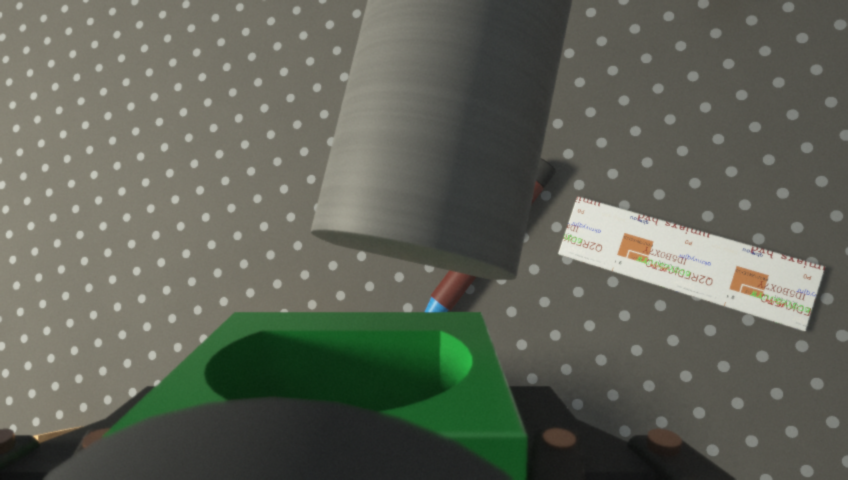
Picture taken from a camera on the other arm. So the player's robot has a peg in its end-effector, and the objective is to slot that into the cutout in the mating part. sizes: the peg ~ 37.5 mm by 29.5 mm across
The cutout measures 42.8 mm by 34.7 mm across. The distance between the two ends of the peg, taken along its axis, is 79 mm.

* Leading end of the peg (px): (413, 256)
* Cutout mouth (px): (341, 356)
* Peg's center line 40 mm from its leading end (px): (459, 51)
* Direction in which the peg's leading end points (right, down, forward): [-0.22, 0.97, -0.12]
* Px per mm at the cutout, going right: 6.1
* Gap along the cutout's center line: 14.3 mm
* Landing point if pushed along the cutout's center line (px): (413, 332)
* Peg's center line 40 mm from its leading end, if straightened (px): (412, 23)
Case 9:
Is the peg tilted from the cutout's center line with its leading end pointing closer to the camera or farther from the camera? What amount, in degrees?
Closer, 17°
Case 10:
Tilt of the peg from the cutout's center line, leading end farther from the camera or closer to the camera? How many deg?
Closer, 17°
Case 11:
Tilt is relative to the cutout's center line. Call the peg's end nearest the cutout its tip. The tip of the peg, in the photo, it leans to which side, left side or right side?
left
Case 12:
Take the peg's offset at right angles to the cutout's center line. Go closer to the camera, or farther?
Closer.
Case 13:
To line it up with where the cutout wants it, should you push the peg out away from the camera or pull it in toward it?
Pull in
